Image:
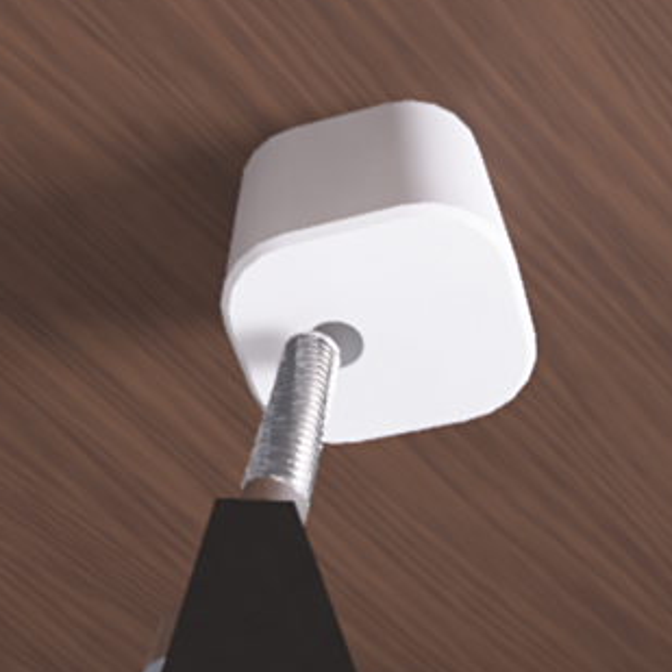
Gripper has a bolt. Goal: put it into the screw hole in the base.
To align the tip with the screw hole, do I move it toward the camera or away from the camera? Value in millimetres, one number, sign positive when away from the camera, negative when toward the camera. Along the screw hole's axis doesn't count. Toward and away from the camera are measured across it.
0.4
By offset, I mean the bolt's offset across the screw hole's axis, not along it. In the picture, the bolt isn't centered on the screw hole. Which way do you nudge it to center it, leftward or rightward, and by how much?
Rightward, 3.1 mm
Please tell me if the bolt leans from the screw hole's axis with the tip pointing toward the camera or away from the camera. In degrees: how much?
0 degrees
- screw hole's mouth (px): (334, 345)
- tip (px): (312, 353)
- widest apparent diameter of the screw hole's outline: 59 px
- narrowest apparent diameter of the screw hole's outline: 48 px
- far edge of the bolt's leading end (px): (312, 375)
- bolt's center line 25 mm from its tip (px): (277, 488)
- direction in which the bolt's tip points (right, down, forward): [0.23, -0.40, 0.89]
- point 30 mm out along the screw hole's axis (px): (336, 513)
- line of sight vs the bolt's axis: 39 degrees
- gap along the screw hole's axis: 2.5 mm
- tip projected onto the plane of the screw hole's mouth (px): (312, 342)
